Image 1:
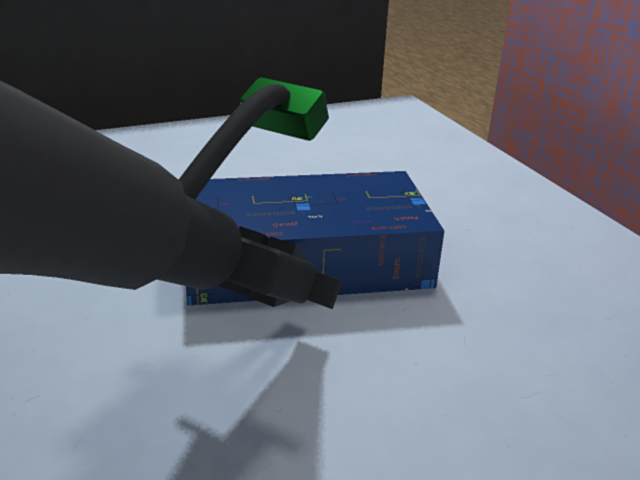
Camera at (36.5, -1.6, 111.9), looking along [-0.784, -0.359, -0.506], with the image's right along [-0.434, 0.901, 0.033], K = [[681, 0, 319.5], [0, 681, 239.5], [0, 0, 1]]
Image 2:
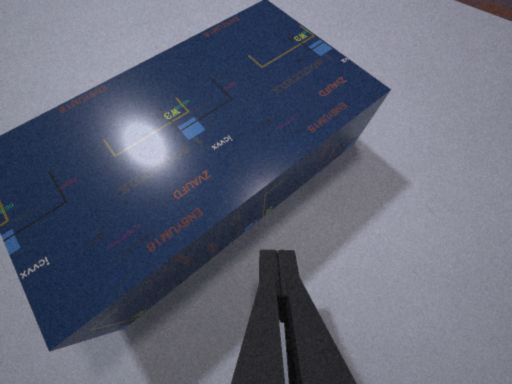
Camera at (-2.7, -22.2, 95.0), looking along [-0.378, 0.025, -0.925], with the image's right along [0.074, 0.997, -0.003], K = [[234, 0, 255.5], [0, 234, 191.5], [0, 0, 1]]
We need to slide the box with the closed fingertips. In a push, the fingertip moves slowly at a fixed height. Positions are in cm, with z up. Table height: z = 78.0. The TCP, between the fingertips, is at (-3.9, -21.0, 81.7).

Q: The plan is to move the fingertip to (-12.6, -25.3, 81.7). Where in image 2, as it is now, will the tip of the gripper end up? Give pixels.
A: (200, 134)

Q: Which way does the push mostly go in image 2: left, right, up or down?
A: up

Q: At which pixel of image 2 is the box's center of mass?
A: (202, 146)

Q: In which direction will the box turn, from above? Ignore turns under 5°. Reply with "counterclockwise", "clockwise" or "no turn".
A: no turn

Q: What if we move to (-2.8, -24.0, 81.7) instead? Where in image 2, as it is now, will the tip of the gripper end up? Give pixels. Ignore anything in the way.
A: (221, 288)

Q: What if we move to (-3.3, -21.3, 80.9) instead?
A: (271, 275)

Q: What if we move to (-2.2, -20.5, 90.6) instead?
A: (358, 315)

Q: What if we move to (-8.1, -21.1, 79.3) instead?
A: (265, 205)

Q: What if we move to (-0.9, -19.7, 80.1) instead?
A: (303, 319)

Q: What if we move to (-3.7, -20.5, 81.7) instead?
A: (285, 265)
